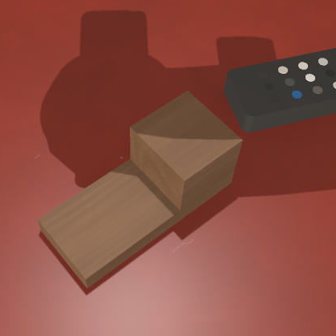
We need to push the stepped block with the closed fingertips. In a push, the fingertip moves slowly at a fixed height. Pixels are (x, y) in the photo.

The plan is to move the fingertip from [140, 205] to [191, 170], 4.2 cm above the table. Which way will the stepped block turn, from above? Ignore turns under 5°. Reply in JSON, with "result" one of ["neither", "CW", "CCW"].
{"result": "CCW"}
